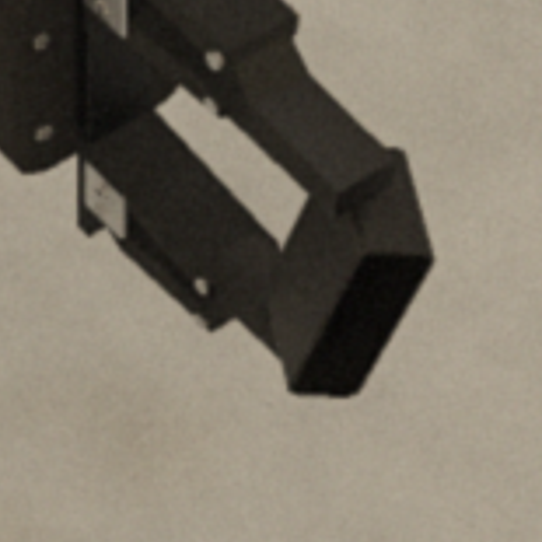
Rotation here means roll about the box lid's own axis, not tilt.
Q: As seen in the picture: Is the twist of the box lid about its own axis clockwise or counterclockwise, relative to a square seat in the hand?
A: Clockwise
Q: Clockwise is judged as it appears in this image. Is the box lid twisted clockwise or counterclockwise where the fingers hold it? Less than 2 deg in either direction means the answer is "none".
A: Clockwise
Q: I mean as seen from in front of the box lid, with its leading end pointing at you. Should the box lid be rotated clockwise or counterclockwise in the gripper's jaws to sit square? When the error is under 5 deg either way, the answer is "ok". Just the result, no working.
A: Counterclockwise
